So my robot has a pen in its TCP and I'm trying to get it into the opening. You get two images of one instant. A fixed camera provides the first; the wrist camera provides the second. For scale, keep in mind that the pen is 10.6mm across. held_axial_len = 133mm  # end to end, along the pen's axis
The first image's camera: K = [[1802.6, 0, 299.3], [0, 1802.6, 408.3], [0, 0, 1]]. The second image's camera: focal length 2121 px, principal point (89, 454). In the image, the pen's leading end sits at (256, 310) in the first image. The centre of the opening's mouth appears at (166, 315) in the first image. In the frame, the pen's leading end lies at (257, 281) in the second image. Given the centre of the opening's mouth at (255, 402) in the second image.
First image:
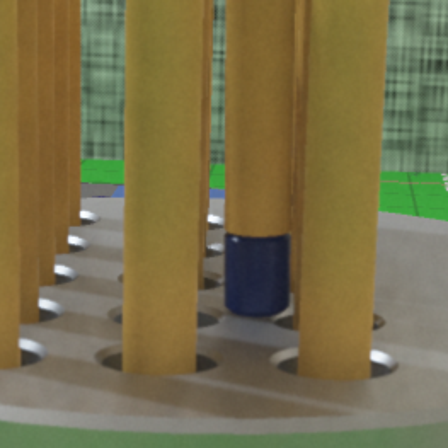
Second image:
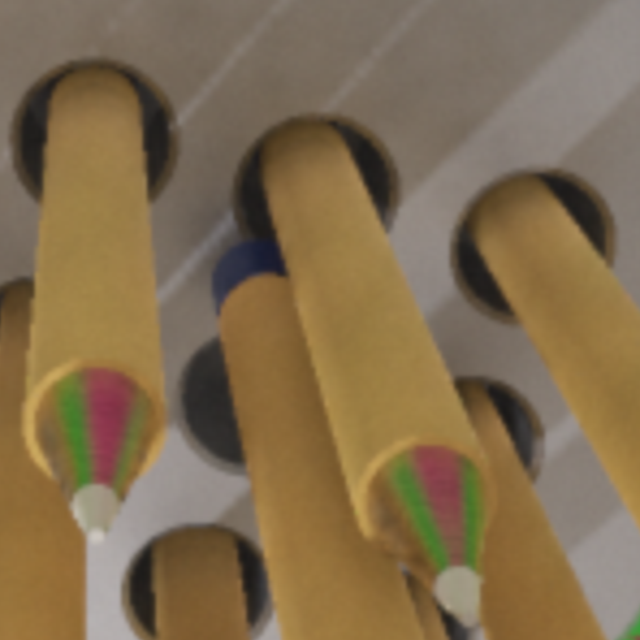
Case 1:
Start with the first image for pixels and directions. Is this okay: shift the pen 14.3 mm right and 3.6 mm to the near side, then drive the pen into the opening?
No. That move goes the wrong way. Move the pen 14.3 mm left and 3.6 mm to the near side. Then slide it straight in.
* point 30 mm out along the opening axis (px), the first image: (169, 124)
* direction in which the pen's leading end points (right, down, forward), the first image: [-0.02, 0.95, 0.31]
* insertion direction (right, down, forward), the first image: [-0.04, 0.96, 0.29]
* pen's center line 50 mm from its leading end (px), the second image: (304, 460)
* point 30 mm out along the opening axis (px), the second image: (275, 507)
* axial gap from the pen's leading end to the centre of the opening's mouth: 0.3 mm
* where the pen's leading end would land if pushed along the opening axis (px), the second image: (257, 280)
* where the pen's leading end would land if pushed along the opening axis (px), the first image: (256, 311)
